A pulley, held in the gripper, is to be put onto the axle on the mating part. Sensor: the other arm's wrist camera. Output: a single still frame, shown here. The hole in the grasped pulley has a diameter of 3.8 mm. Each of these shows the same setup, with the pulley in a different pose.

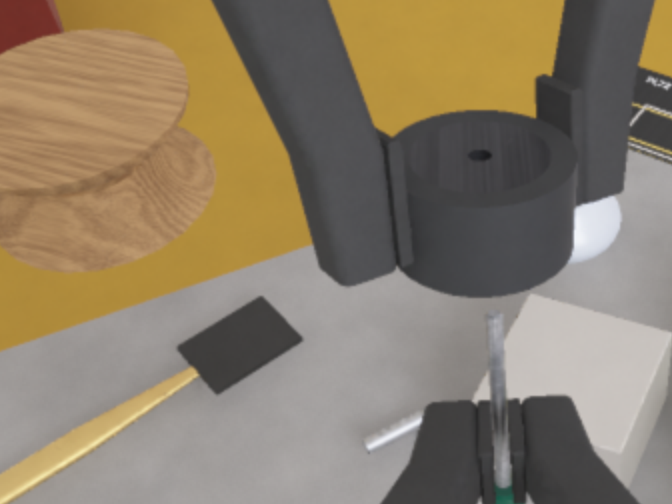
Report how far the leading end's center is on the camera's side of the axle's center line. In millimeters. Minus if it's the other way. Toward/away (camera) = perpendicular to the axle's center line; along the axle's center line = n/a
-2
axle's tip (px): [493, 312]

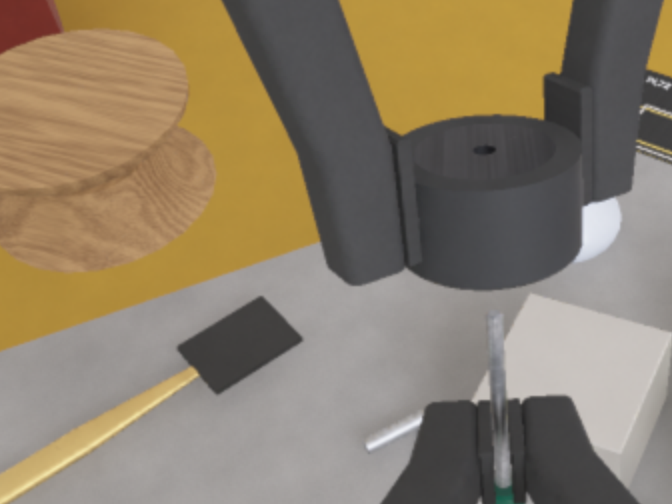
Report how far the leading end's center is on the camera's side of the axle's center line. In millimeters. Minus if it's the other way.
0
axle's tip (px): [493, 312]
